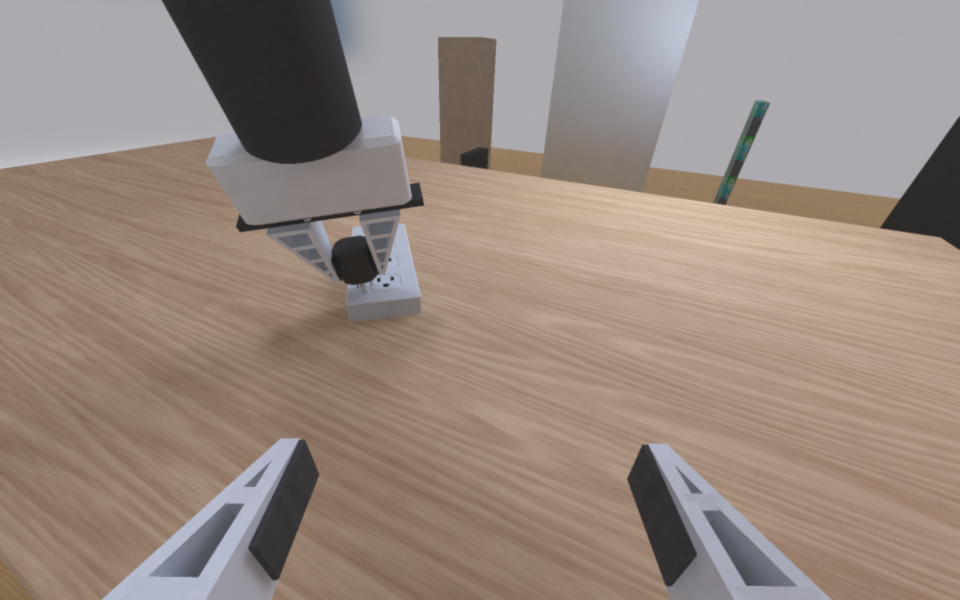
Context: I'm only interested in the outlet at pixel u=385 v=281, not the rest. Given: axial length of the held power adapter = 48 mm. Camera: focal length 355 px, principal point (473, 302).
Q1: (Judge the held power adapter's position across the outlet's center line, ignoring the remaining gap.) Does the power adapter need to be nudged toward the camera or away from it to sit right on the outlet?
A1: Away from it

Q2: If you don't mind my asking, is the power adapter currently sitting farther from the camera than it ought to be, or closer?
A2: closer

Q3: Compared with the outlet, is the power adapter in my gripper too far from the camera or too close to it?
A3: It's too close to the camera.

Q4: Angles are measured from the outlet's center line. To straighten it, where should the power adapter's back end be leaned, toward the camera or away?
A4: It should be leaned away from the camera.

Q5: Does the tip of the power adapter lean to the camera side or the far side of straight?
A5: It leans to the far side, by 6°.

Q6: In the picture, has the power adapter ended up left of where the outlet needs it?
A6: Yes

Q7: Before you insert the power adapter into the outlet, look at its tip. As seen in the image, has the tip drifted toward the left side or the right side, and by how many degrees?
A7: The right side, 7 degrees

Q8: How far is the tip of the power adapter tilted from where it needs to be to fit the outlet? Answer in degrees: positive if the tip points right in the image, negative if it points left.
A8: +7°
